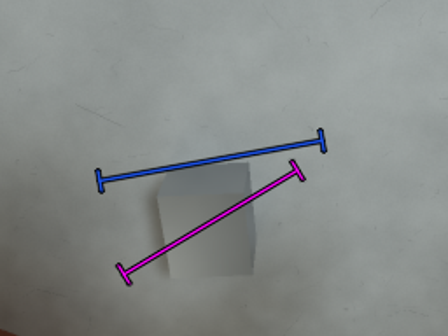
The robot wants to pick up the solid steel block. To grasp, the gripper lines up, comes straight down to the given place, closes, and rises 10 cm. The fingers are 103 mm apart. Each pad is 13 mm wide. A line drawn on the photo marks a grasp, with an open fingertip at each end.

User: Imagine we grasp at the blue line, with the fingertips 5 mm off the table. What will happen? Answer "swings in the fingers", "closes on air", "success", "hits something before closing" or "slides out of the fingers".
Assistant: slides out of the fingers
